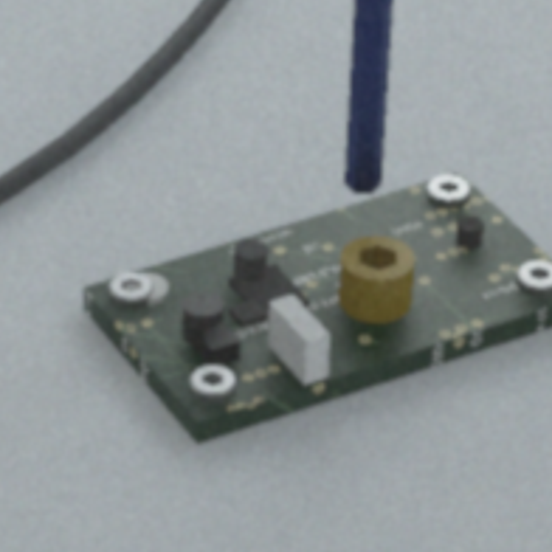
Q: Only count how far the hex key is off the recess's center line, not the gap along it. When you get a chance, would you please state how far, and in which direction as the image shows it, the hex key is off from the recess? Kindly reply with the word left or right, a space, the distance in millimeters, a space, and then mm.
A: left 2.9 mm
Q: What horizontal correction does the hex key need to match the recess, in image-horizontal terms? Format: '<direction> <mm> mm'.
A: right 2.9 mm
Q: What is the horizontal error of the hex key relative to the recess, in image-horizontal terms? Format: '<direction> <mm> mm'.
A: left 2.9 mm
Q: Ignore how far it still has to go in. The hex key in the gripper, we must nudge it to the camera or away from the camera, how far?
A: To the camera, 16.1 mm.
